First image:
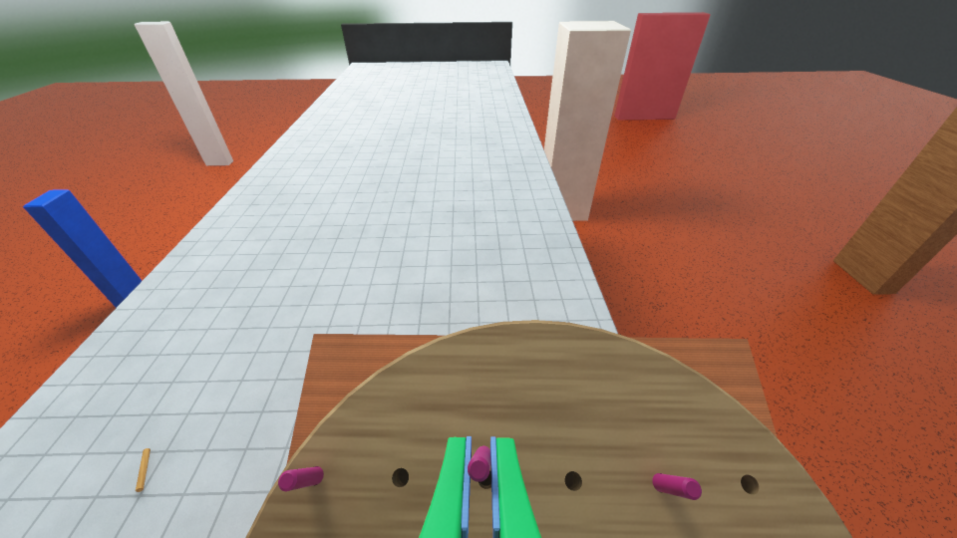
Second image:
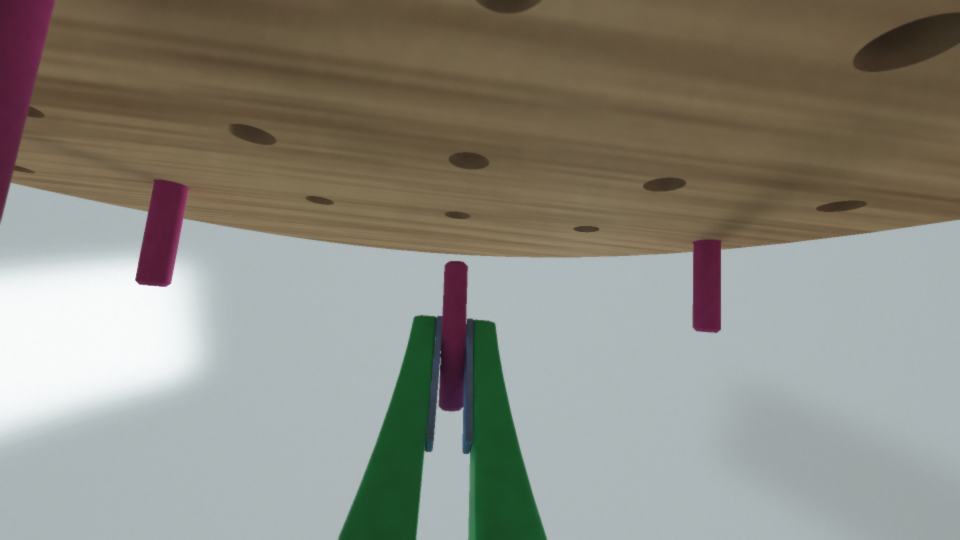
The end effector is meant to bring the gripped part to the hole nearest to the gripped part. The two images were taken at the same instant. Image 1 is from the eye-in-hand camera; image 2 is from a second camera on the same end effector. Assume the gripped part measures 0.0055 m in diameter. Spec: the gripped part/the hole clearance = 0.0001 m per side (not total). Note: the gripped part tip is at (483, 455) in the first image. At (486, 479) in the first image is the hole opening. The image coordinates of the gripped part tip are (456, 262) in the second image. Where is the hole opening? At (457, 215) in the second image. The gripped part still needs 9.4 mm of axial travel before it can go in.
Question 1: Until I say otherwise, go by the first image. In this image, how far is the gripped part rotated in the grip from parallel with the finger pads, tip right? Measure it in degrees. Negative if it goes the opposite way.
2.7
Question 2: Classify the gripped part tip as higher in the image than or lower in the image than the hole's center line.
Higher
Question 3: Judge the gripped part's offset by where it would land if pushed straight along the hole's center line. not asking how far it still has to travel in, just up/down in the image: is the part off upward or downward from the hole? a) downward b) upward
b
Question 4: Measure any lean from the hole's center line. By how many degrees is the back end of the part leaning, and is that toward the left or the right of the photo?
2.8°, toward the left.
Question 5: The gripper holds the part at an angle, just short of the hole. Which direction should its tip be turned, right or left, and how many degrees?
Left, 2.8 degrees
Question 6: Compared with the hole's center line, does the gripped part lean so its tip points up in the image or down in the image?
Up
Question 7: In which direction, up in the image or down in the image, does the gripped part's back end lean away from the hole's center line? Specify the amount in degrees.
4.5 deg down
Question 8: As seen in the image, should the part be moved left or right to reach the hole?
Right
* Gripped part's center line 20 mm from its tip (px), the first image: (480, 462)
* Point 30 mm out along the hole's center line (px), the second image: (445, 353)
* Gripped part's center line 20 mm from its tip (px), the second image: (453, 348)
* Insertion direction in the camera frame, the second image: [0.08, -0.99, 0.12]
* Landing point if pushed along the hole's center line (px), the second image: (459, 224)
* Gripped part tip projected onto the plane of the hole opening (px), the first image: (483, 454)
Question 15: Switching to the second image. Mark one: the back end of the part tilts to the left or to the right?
right
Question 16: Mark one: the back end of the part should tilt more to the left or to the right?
left
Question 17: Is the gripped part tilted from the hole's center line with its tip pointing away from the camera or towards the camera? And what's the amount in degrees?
4.4 deg away
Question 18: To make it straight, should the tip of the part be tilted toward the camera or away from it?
The tip should be tilted 4.4° toward the camera.
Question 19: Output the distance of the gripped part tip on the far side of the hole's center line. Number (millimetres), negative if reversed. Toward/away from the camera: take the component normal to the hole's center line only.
7.6
